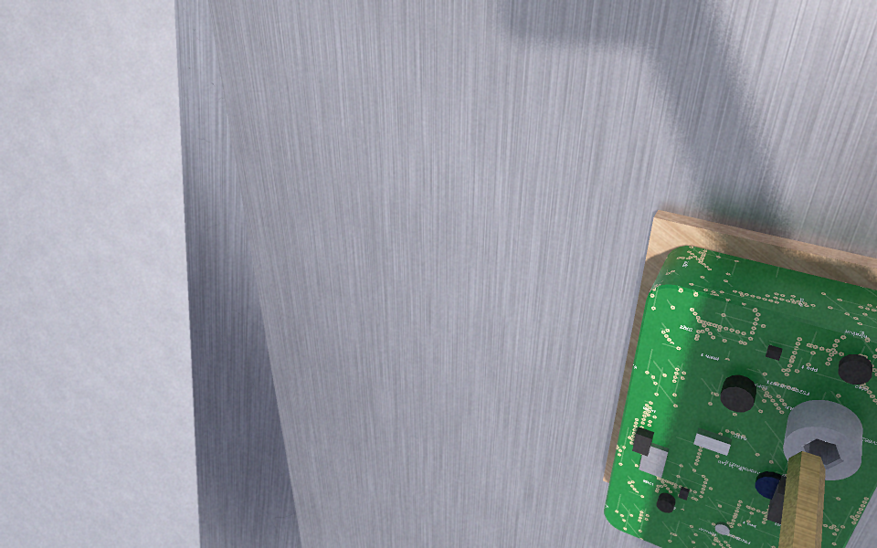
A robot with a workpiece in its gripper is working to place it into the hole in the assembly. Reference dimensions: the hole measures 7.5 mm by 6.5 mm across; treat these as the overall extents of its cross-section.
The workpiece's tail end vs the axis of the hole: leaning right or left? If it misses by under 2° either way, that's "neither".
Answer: neither
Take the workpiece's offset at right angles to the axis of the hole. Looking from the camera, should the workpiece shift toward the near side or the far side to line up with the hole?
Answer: Far side
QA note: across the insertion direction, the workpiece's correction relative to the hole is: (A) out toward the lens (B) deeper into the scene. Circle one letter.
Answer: B
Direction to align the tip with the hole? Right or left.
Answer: right
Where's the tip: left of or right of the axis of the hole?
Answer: left
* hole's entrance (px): [821, 453]
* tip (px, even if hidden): [807, 462]
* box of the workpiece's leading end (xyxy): [791, 452, 822, 473]
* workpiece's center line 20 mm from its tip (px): [800, 537]
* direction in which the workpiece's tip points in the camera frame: [0.45, -0.50, 0.74]
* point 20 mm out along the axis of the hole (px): [814, 521]
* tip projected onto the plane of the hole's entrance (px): [811, 430]
